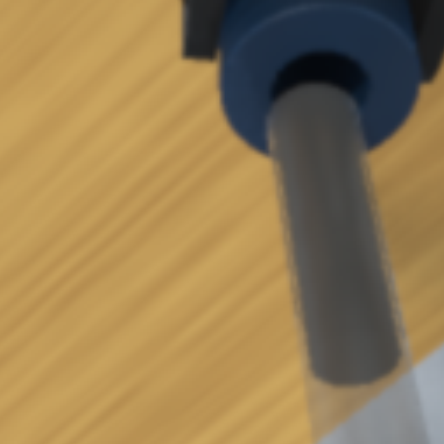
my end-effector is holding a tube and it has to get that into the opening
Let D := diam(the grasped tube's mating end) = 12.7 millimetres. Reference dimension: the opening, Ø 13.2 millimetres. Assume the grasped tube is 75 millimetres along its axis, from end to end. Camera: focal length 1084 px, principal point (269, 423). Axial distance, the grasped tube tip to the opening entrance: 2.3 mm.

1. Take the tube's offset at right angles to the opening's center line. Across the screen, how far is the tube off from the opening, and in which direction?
1.6 mm to the left
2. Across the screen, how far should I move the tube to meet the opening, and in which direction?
1.6 mm to the right
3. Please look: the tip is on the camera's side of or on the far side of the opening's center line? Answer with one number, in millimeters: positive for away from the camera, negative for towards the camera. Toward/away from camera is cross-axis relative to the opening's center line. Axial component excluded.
2.0
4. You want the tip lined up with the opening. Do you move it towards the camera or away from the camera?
towards
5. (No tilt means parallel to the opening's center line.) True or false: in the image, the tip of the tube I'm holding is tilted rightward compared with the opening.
False
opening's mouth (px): (320, 92)
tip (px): (311, 117)
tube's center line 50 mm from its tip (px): (366, 420)
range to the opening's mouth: 15.5 cm
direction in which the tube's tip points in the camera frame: [-0.10, -0.83, 0.54]
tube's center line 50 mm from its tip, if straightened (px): (344, 421)
